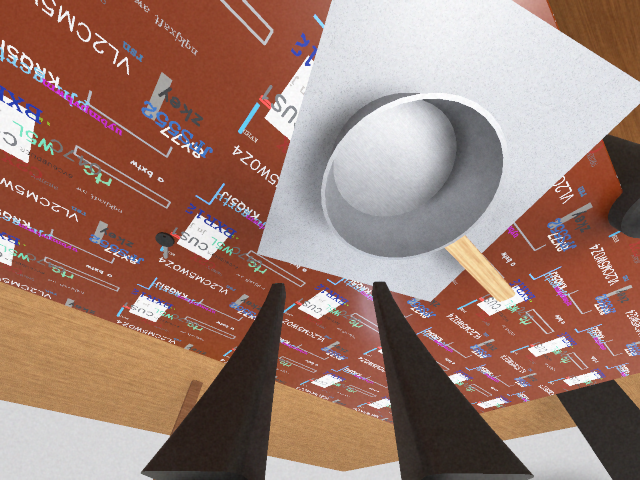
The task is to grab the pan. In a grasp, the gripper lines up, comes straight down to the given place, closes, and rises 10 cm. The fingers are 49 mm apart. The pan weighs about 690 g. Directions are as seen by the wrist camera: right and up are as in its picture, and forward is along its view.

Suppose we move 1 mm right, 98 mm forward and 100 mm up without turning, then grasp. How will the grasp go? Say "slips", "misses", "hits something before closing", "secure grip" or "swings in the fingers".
swings in the fingers
